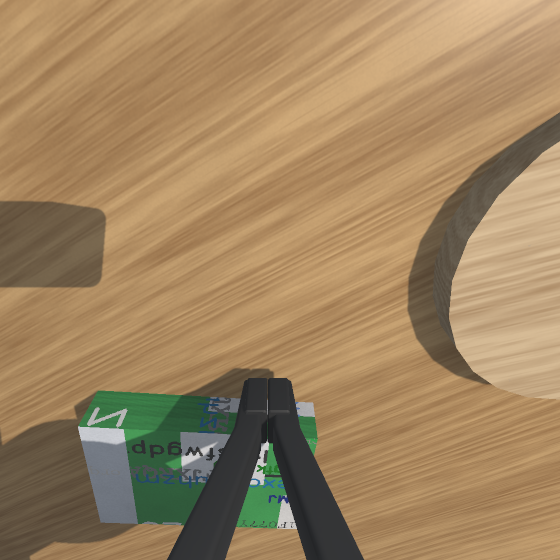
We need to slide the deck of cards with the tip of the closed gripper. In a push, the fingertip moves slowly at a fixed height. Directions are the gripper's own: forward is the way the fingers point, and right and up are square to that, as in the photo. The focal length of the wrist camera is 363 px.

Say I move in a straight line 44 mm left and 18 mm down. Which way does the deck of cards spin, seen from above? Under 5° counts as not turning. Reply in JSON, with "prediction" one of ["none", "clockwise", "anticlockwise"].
{"prediction": "anticlockwise"}
